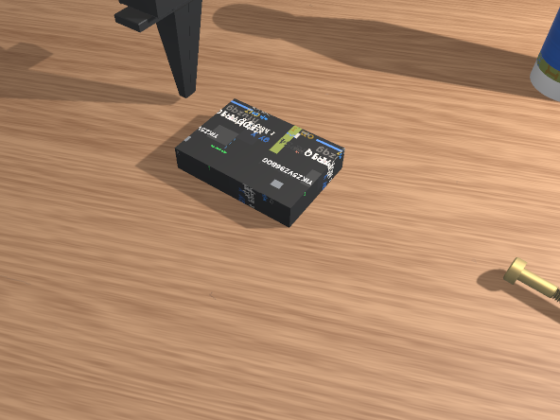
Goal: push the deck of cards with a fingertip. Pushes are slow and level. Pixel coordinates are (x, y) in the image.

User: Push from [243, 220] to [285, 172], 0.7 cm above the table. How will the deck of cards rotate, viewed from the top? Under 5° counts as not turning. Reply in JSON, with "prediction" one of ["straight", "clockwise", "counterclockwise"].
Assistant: {"prediction": "counterclockwise"}
